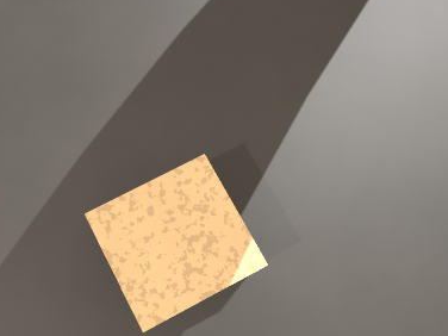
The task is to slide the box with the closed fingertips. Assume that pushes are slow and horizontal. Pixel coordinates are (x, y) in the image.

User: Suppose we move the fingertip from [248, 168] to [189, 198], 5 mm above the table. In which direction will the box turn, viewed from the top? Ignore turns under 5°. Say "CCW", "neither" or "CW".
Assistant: CCW
